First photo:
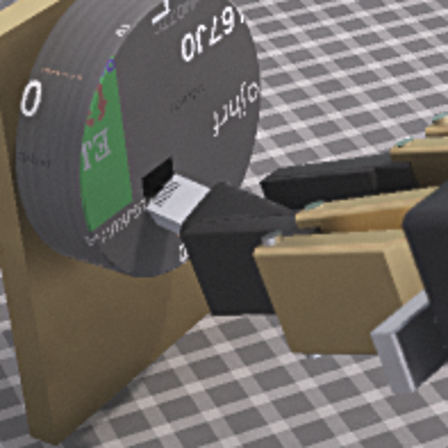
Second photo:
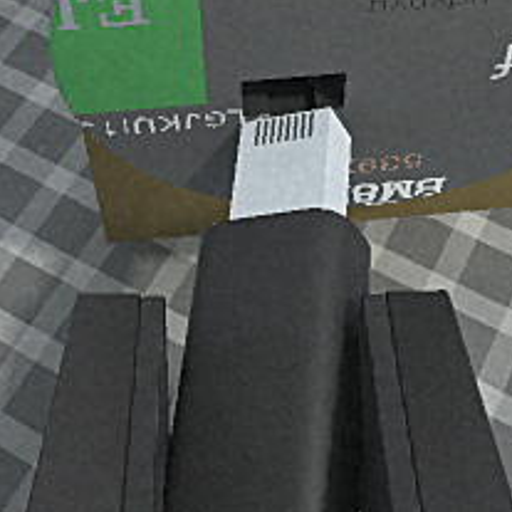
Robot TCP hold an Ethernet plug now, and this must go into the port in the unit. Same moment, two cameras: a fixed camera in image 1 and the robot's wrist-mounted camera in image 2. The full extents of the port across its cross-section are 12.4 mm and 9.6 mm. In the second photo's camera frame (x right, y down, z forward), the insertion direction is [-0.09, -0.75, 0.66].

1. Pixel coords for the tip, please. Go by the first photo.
(165, 199)

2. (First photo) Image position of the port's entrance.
(158, 179)

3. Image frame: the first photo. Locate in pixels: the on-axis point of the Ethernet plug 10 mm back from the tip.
(193, 211)

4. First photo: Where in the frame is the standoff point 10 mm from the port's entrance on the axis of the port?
(191, 189)

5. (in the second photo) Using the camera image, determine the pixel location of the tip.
(296, 128)

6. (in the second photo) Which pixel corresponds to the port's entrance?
(293, 94)

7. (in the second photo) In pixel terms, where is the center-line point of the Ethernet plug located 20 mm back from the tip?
(282, 279)

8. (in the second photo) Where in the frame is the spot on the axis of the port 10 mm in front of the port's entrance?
(303, 167)

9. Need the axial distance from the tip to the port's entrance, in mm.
1

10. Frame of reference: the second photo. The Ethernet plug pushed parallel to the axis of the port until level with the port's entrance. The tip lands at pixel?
(295, 119)

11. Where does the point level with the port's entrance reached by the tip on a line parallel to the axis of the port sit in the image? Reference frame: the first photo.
(161, 197)

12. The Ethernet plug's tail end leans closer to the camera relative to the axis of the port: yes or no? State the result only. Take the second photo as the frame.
Yes

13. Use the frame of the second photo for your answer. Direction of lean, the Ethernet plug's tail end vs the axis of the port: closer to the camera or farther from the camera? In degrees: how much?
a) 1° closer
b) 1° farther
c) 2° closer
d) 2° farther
c

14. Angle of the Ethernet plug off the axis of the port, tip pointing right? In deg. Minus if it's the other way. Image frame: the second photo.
11

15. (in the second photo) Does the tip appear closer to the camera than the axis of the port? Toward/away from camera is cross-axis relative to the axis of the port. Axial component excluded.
No

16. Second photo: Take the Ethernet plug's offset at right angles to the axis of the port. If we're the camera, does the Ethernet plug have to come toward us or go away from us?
toward us

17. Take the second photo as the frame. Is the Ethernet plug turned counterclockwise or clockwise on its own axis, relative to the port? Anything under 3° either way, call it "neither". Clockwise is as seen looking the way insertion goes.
Counterclockwise

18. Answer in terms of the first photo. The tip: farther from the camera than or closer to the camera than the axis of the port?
Farther

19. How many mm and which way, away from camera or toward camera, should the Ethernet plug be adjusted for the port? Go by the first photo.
3 mm toward the camera.
